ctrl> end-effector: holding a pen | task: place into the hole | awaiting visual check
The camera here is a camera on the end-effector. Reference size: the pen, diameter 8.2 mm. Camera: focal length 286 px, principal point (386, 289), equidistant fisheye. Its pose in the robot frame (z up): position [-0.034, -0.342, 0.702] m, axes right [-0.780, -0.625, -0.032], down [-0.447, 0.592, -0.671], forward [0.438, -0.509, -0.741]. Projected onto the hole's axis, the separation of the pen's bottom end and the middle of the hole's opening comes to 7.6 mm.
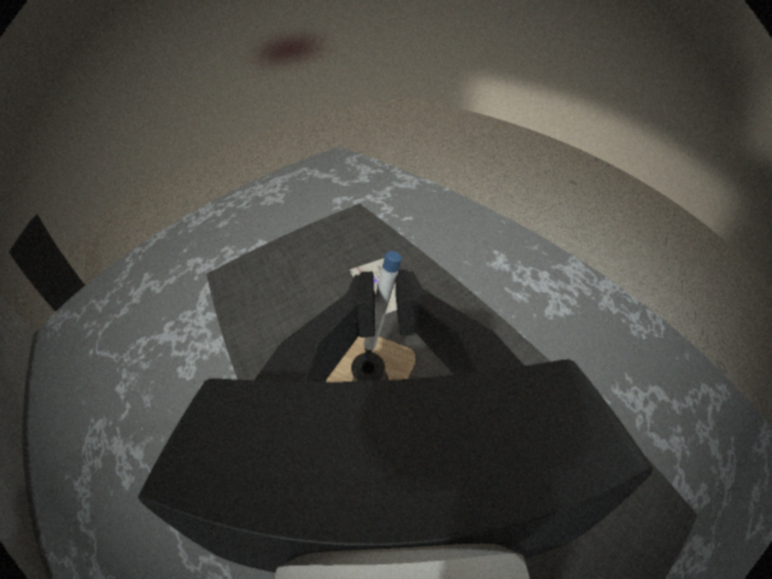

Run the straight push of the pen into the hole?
Not yet. Swing the pen's back end 15° to the left and 4° nearer to the camera, pivoting on its leading end. Shift the pen 2.1 mm nearer to the camera. Then guide it straight in.
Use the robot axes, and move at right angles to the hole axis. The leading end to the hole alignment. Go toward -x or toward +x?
-x
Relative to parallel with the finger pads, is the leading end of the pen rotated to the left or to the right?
left
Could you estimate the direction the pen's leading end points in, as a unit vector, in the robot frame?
[0.11, 0.24, -0.96]
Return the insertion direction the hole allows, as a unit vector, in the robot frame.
[0.00, 0.00, -1.00]
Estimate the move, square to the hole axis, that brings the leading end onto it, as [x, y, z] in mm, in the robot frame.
[-1.8, 1.1, 0.0]
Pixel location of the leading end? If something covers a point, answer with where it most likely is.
(365, 359)
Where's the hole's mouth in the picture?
(367, 366)
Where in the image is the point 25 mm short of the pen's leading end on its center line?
(372, 336)
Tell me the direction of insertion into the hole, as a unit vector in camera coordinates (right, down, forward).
[0.03, 0.67, 0.74]
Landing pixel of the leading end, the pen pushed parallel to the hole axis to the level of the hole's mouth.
(366, 364)
